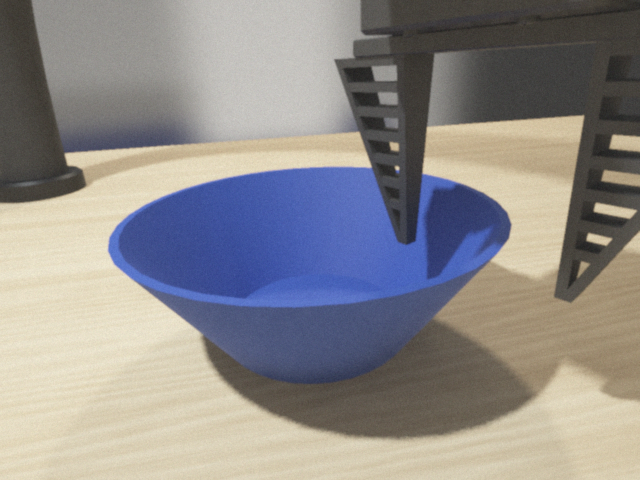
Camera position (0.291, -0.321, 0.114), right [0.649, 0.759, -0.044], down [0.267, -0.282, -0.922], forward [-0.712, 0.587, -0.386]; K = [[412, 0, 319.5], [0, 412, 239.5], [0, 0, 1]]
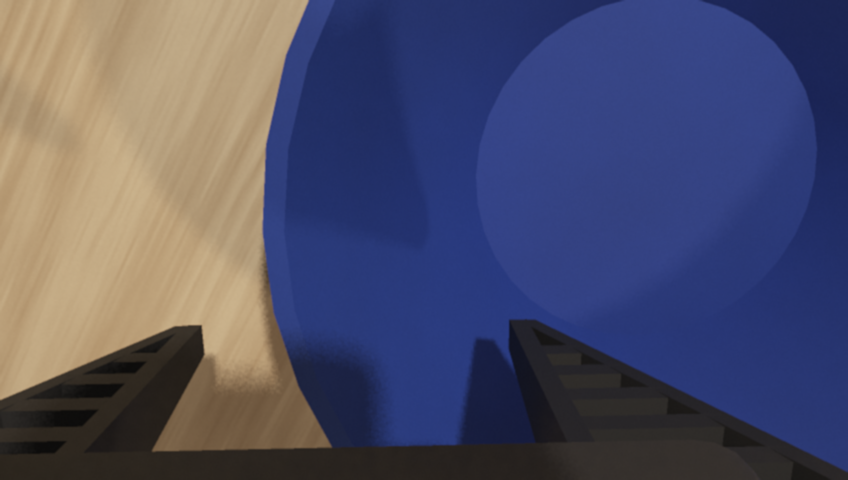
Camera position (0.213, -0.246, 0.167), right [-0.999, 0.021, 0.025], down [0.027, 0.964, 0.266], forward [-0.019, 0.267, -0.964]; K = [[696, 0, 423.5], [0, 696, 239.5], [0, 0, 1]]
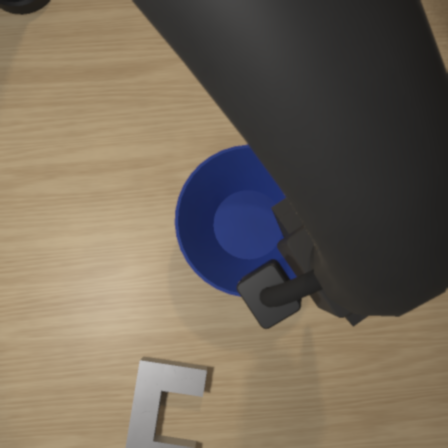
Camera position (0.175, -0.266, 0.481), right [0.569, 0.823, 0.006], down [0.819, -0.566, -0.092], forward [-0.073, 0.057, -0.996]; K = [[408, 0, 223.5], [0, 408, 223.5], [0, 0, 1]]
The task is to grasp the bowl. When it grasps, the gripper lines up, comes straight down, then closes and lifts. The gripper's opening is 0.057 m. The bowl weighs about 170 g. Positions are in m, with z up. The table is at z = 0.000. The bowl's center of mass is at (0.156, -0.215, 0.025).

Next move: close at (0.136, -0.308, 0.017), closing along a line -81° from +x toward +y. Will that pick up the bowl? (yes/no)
no
